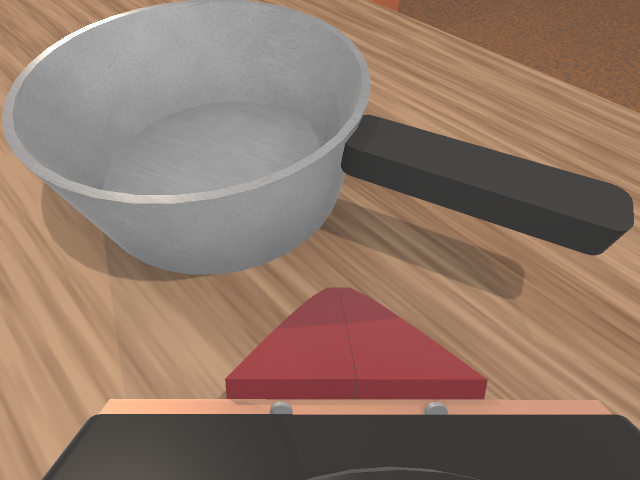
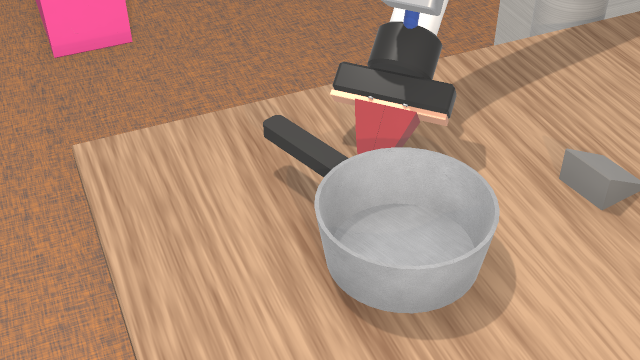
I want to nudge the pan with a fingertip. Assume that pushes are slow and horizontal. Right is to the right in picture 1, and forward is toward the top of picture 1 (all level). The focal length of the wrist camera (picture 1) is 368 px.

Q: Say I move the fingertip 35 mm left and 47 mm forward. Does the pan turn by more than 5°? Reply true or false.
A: false
